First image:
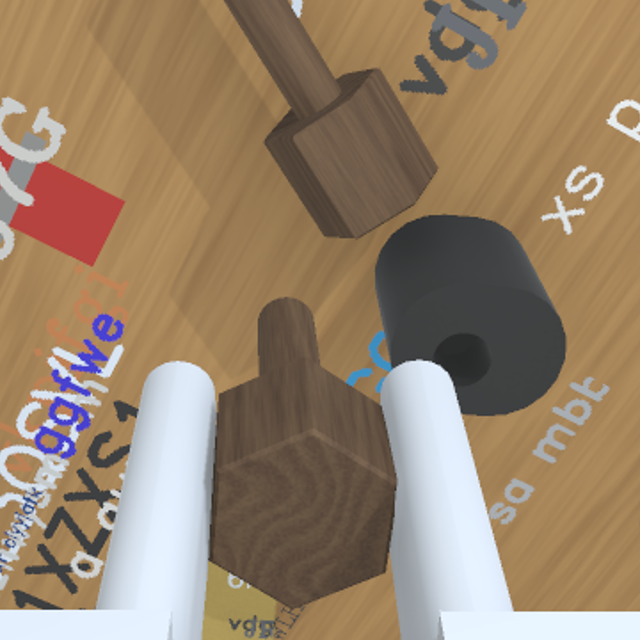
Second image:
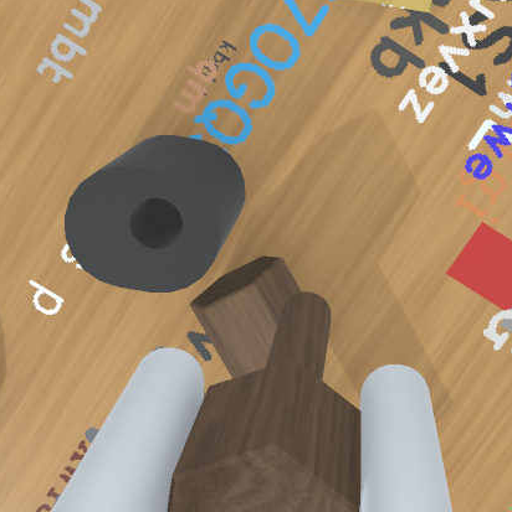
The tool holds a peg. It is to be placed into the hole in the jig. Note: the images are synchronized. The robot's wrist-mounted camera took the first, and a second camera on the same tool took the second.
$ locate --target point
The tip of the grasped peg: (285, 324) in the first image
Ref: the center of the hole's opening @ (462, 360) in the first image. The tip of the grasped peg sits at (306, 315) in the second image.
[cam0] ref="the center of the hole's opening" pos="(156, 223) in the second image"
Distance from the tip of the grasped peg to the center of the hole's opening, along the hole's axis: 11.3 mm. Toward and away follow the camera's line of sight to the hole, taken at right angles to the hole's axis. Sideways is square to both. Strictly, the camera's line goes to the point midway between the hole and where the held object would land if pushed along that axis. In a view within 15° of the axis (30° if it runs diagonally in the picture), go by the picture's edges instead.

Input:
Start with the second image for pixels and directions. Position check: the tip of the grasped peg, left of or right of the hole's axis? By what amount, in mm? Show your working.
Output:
Tip at (306, 315), hole at (156, 223)
Gap along the axis ≈ 11.3 mm
Pushed straight in, it lands at (310, 294)
Its miss has a component of 169.3 px right
Scale that way ≈ 5.25 px/mm
Offset = 169.3 / 5.25 = 32.2 mm
Final answer: right, 32.2 mm
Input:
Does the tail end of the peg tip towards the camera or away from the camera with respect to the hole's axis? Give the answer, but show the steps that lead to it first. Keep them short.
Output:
If it were straight, the peg would be seen about 21° from end-on
It's seen about 23° from end-on
Its tail end leans 23 - 21 = 2° away from the camera, so its tip points towards the camera
Final answer: away
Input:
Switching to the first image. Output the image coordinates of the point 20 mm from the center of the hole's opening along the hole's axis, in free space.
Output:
(479, 413)
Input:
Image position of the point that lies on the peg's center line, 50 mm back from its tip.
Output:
(298, 469)
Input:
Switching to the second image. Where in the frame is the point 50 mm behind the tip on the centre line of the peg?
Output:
(272, 473)
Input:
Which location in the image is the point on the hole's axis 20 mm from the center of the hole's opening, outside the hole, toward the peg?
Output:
(128, 254)
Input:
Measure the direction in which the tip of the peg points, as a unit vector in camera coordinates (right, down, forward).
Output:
[0.03, -0.21, 0.98]
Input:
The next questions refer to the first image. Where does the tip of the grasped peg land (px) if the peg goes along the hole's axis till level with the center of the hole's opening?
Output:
(285, 297)
